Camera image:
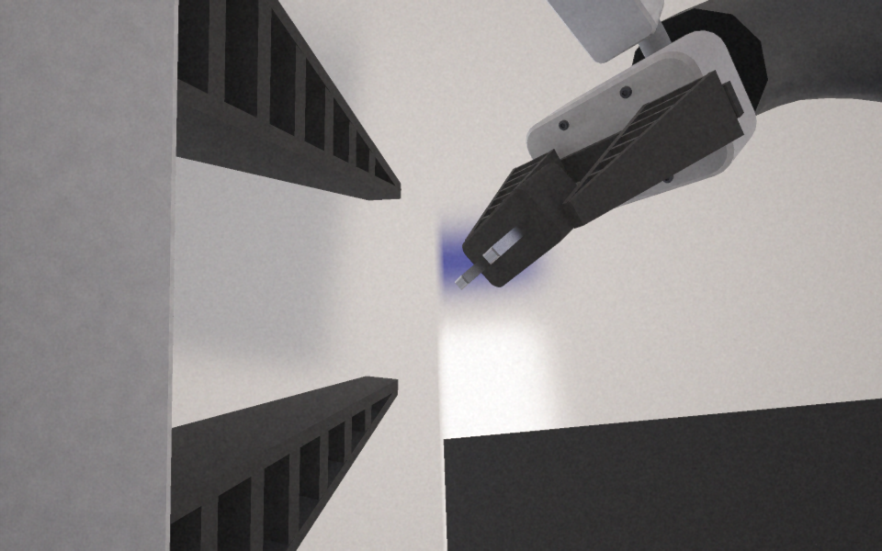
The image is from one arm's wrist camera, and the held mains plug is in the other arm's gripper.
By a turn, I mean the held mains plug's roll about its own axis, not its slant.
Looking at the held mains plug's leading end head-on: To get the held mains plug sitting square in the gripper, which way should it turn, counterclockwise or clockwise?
Clockwise
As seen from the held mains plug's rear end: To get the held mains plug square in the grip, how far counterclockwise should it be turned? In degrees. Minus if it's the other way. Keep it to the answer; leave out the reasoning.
17
